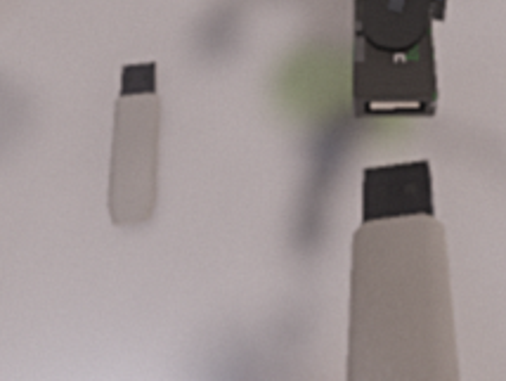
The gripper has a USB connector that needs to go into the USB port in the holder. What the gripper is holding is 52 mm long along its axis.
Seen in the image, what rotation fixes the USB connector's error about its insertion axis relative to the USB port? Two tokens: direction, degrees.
clockwise 11
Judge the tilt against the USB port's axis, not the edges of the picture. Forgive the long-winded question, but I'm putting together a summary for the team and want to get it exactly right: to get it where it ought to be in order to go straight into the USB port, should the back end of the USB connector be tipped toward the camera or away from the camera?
Away
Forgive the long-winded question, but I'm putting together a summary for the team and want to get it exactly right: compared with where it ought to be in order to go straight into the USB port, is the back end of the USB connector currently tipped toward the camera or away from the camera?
Toward
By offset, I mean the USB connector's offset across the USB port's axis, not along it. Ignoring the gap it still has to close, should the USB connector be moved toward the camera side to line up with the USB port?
No
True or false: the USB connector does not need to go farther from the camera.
False
